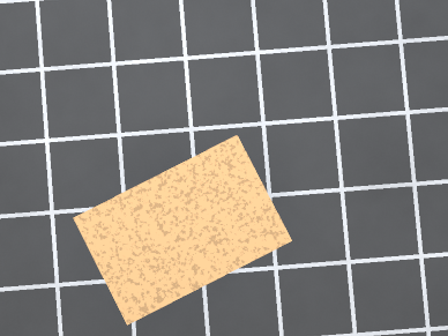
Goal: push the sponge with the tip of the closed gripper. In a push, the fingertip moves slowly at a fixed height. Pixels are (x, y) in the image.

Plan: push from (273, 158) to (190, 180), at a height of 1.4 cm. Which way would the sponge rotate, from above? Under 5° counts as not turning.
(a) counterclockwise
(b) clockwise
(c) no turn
a

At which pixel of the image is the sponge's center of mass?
(182, 231)

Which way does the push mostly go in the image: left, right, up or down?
left
